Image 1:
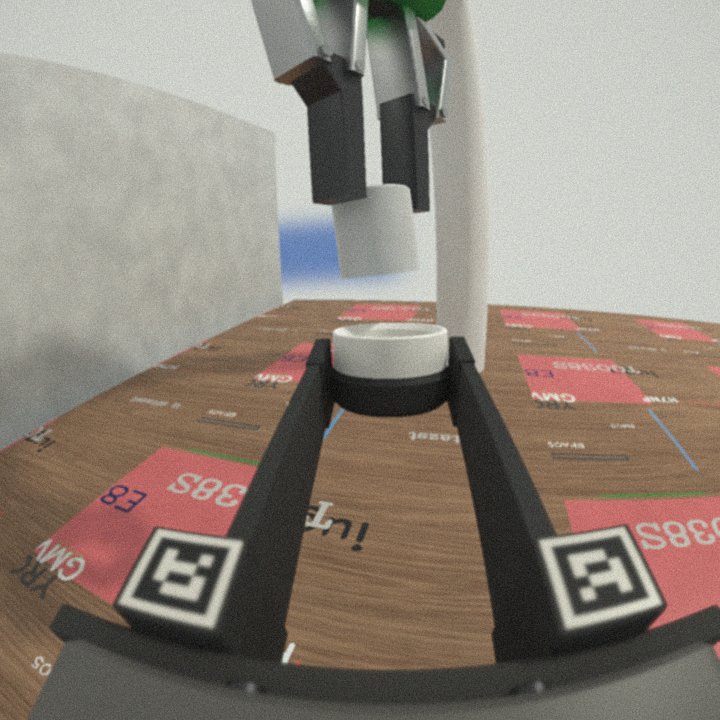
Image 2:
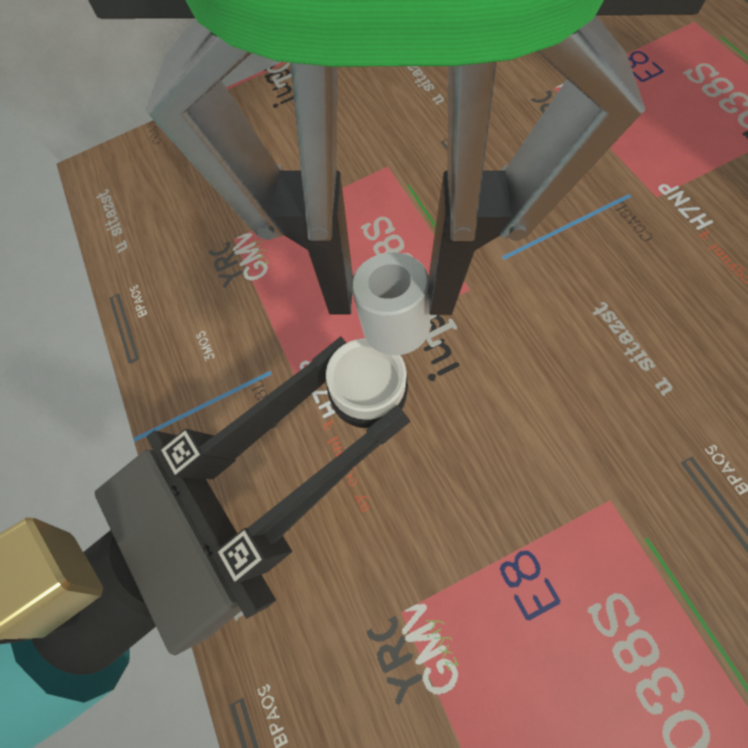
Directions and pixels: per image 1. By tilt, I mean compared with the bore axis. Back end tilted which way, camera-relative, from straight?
Toward the camera.
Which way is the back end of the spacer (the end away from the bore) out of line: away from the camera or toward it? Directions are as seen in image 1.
Toward it
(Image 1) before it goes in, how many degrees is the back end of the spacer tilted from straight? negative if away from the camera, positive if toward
+3°
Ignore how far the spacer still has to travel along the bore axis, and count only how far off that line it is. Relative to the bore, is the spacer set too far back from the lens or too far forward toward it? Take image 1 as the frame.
Too far back from the lens, 19.8 mm.
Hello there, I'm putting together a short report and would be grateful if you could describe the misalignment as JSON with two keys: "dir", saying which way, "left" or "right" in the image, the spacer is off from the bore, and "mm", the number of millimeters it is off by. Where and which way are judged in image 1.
{"dir": "left", "mm": 2.8}
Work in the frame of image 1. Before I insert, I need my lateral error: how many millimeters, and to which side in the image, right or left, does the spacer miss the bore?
2.8 mm, left
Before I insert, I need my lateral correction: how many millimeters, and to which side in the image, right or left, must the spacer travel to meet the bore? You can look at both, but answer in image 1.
2.8 mm, right
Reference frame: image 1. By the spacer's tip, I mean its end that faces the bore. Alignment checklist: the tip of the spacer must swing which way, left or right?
left
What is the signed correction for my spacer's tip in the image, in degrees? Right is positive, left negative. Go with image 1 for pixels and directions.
-5°
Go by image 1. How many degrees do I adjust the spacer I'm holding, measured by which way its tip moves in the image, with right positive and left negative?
-5°
